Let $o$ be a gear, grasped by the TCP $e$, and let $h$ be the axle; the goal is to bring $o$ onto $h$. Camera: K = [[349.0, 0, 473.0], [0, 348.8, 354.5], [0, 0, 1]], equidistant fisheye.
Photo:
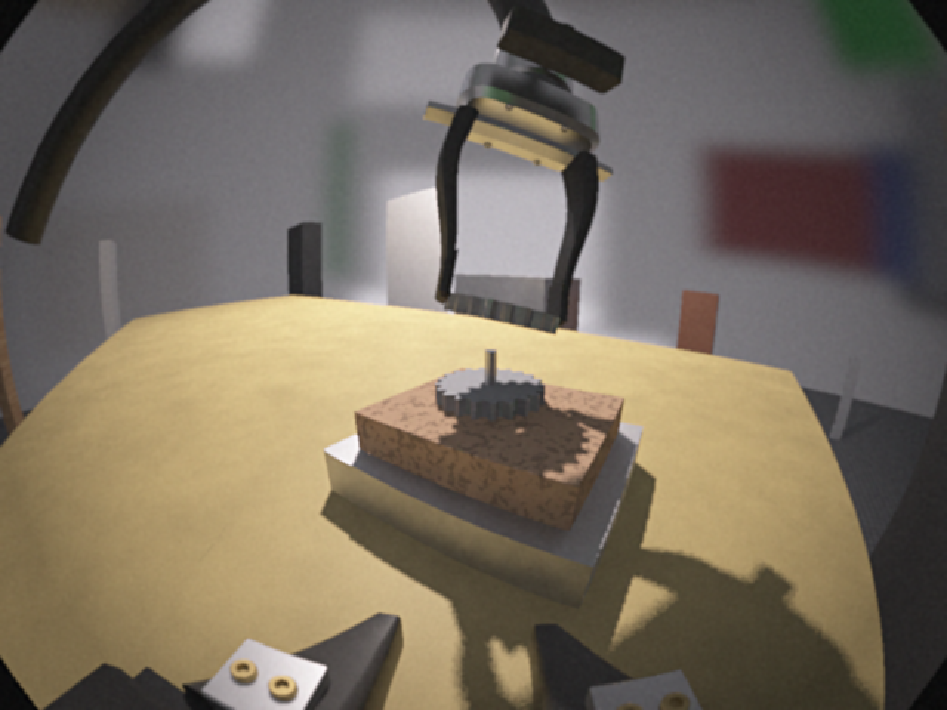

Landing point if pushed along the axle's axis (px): (499, 350)
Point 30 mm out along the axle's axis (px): (492, 286)
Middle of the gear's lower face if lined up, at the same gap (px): (491, 321)

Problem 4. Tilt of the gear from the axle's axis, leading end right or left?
Left

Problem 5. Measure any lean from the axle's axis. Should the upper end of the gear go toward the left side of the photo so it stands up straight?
Yes
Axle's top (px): (491, 350)

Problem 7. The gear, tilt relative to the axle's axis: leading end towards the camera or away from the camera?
Towards

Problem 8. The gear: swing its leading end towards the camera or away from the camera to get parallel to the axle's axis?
Away

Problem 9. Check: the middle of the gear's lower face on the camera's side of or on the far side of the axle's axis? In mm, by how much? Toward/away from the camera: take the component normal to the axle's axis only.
Hard to tell from this view: somewhere between 3.0 mm to the camera's side and 10.0 mm to the far side. I'd look again from closer, or from another side.
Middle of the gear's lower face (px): (500, 322)
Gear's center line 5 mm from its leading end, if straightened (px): (500, 311)
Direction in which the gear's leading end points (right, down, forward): [-0.22, 0.97, 0.10]
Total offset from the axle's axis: 3.8 mm
